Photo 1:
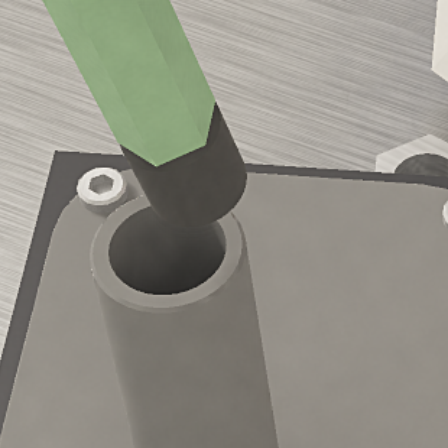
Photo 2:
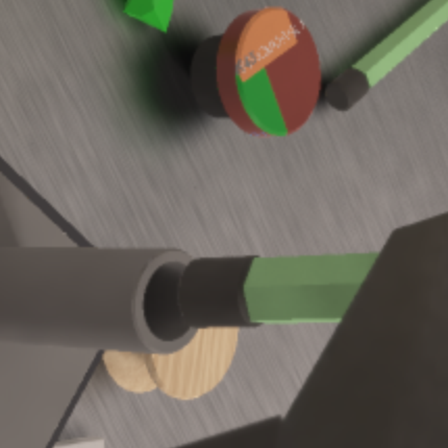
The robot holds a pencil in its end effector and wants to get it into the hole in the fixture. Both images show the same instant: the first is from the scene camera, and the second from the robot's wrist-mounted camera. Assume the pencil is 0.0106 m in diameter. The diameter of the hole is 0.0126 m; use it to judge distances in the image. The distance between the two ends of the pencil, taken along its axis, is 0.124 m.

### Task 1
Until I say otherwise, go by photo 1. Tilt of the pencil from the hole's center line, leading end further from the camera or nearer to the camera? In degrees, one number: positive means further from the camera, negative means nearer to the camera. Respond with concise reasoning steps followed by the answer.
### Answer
If it were straight, the pencil would be seen about 41° from end-on
It's seen about 36° from end-on
Its back end leans 41 - 36 = 5° nearer to the camera, so its leading end points further from the camera
So: +5
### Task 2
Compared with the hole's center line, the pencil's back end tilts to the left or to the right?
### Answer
Left
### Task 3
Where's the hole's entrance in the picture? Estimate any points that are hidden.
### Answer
[167, 248]
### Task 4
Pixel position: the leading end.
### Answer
[199, 188]
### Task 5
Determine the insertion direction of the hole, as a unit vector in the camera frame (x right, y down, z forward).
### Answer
[0.04, 0.53, 0.84]
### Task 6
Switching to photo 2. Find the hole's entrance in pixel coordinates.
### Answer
[171, 300]
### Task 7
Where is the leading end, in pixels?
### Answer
[193, 293]
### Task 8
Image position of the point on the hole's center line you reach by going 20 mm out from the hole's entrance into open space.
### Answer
[263, 304]
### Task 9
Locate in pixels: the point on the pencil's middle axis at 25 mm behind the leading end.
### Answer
[334, 288]
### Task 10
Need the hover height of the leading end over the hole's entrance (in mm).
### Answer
8.9 mm
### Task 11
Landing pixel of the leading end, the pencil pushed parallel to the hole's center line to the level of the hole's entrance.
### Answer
[153, 291]
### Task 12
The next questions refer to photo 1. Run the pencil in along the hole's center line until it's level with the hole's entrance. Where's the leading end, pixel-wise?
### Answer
[209, 243]
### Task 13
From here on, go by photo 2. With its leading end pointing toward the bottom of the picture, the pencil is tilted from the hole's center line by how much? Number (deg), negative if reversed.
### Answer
+3
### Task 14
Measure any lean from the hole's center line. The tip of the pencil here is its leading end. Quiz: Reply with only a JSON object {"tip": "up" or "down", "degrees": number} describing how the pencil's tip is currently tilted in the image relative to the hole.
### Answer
{"tip": "down", "degrees": 3}
